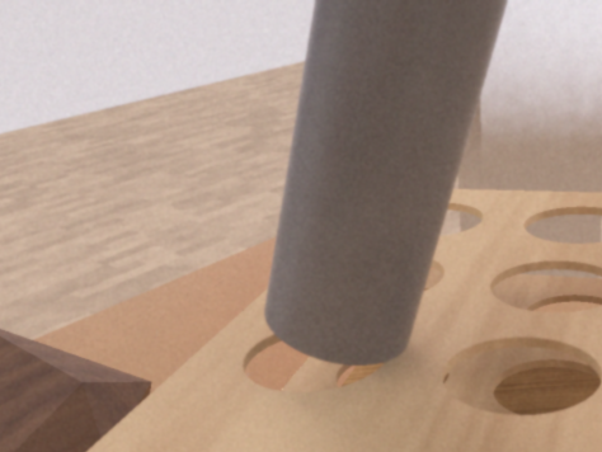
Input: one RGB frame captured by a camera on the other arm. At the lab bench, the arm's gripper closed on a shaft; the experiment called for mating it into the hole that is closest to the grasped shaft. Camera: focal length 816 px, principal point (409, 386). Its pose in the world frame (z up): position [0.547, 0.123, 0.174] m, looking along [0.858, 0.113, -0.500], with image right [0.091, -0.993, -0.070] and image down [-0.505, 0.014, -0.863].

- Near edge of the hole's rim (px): (320, 390)
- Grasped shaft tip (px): (338, 321)
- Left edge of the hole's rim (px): (242, 364)
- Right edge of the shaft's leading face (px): (408, 330)

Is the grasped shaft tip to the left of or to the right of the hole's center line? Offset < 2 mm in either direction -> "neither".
Right

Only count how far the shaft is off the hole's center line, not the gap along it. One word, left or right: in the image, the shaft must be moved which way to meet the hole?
left
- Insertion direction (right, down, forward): [0.07, 0.86, 0.50]
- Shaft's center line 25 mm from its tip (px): (367, 193)

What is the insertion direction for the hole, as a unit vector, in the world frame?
[0.00, 0.00, -1.00]
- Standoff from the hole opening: 0.6 cm

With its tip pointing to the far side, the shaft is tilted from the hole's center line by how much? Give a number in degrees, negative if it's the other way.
8.2

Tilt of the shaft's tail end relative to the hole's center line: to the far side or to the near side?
Near side

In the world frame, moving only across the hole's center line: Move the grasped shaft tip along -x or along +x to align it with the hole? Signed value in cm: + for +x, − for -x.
-0.1
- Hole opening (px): (316, 354)

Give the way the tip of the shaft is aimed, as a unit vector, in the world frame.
[0.06, 0.31, -0.95]

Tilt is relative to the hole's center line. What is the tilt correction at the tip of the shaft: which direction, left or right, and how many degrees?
Right, 16.7°

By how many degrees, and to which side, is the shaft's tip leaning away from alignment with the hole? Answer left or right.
16.7 degrees, left
